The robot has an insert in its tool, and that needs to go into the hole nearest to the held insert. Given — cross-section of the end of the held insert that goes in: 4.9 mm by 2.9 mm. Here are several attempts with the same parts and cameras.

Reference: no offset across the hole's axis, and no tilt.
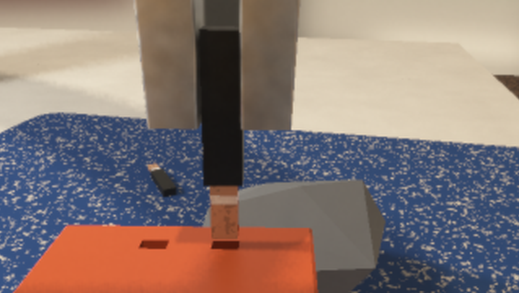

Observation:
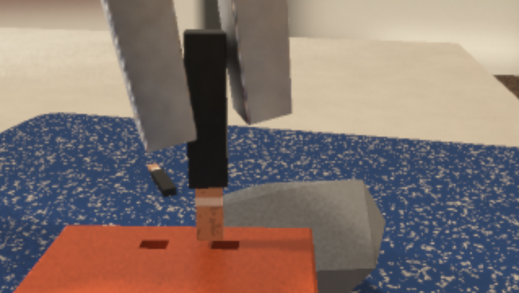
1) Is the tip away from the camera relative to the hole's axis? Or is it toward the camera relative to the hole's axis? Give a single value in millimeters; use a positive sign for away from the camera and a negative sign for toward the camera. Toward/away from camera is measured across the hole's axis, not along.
0.8

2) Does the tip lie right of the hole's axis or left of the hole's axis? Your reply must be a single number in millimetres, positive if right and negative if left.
-2.8

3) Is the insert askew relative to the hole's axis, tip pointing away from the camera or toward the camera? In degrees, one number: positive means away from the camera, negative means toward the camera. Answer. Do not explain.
0
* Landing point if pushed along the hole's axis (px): (210, 243)
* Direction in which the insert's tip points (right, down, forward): [-0.02, 0.96, 0.27]

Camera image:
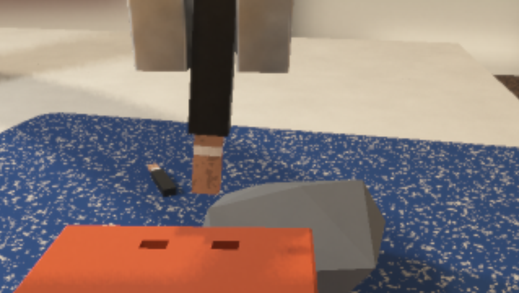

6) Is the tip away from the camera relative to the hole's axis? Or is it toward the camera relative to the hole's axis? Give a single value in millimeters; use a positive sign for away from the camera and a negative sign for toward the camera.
-1.1

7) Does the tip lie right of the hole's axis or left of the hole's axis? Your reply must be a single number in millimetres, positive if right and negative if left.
-3.3

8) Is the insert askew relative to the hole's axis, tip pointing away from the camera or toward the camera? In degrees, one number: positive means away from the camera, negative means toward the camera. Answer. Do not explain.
-3
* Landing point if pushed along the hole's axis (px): (207, 249)
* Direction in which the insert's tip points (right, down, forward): [-0.08, 0.98, 0.20]

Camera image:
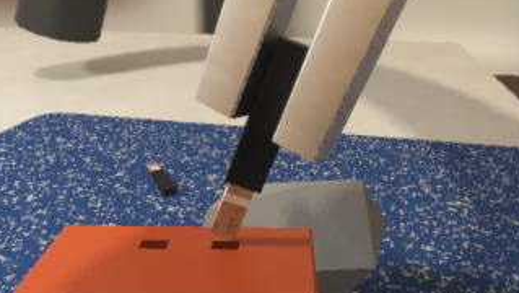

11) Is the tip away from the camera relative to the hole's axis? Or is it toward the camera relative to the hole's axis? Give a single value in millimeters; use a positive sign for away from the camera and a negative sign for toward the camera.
1.5

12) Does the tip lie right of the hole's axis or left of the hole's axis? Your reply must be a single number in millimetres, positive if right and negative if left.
-0.4
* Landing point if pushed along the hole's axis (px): (223, 241)
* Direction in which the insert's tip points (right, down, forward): [-0.37, 0.90, 0.22]
